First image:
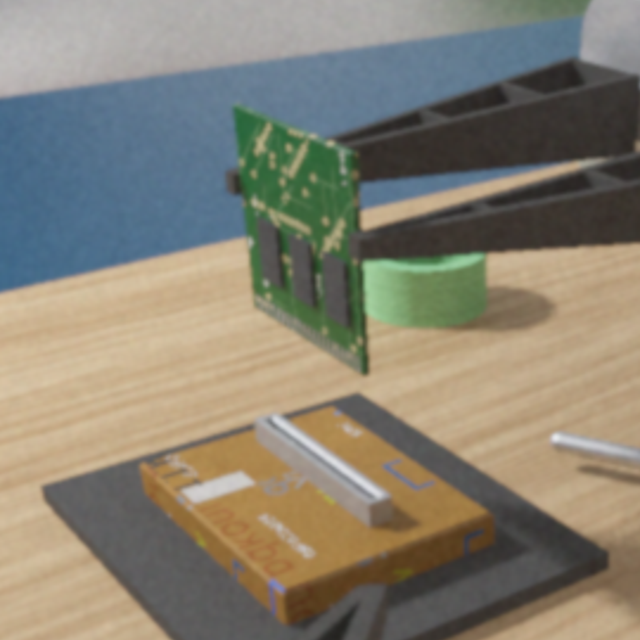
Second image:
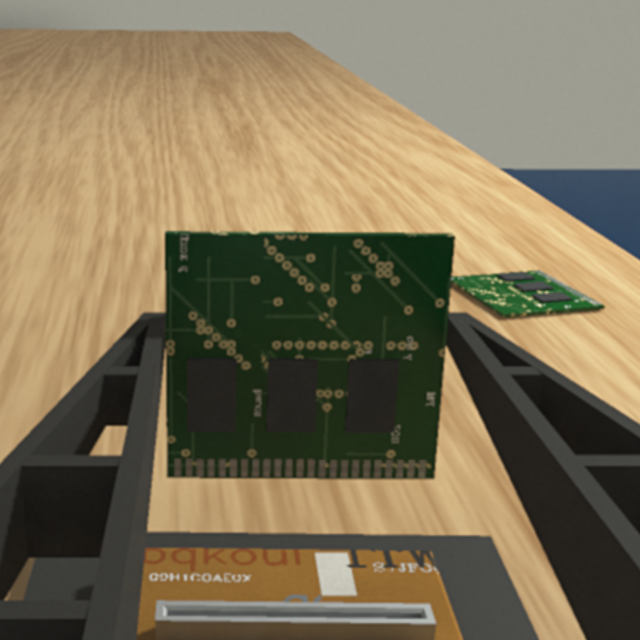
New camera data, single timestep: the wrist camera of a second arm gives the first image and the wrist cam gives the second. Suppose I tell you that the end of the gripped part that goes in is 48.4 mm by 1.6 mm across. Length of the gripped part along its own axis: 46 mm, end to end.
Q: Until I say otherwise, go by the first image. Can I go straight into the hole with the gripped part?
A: Yes. It's lined up and straight, so push it straight in.
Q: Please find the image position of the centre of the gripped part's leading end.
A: (308, 339)
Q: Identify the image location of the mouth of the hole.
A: (319, 455)
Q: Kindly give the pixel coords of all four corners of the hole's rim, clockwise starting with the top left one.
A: (265, 419), (272, 417), (378, 494), (371, 497)
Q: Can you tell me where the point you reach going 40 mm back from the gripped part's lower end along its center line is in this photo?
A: (293, 157)
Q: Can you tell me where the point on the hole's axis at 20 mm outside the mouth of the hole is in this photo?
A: (312, 376)
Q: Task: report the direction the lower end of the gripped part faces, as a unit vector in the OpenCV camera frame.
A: [-0.02, 0.85, 0.53]
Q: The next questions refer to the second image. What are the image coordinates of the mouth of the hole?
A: (294, 611)
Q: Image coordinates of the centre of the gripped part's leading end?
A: (300, 477)
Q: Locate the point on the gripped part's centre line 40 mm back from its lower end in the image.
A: (308, 267)
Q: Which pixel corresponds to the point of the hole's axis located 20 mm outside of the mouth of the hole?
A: (298, 520)
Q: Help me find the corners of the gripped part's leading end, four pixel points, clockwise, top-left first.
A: (169, 474), (429, 475), (431, 480), (169, 478)
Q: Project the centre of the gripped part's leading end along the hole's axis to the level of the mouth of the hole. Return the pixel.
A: (294, 611)
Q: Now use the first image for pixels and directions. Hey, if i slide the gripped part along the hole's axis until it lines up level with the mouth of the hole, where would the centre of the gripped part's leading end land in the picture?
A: (318, 455)
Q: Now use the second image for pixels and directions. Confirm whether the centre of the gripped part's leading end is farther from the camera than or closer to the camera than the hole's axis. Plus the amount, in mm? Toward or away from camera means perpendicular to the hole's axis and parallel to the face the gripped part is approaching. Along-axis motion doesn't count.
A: farther, 0.1 mm
